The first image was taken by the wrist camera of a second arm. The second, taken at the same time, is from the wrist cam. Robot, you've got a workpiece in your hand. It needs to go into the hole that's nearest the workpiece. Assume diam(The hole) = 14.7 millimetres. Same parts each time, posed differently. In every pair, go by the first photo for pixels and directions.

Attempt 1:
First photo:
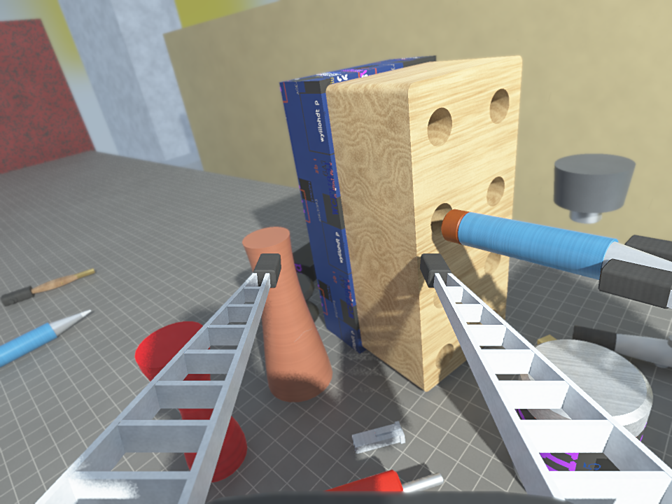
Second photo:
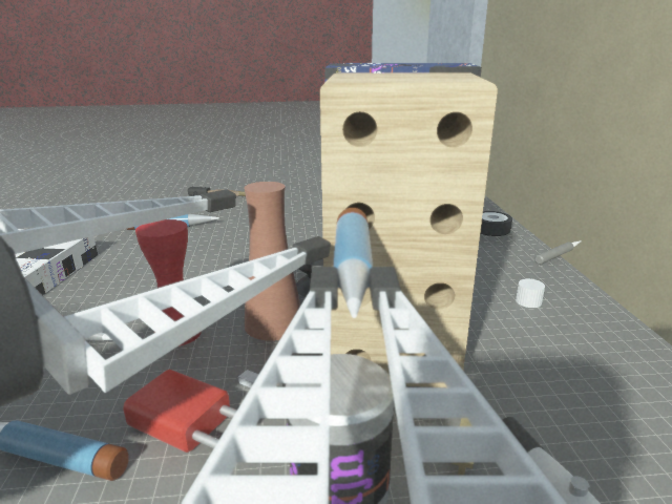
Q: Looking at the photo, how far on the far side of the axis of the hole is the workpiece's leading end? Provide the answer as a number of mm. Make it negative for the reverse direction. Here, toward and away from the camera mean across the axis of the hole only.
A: -2.5

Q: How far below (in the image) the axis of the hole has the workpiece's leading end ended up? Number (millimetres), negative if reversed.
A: 1.2

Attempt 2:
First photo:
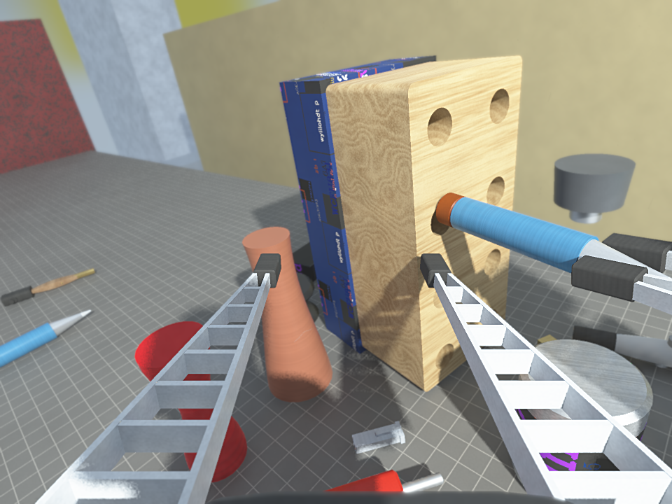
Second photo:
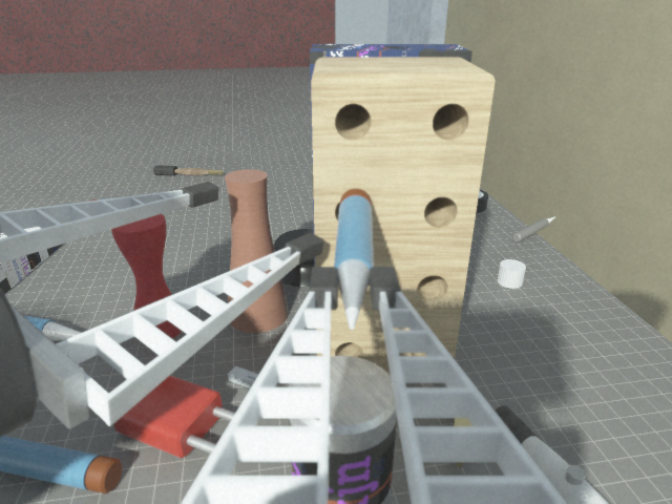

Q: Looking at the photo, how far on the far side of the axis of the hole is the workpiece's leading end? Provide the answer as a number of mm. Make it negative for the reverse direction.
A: -1.0

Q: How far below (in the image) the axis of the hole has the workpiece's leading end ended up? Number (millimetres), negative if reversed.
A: -5.3
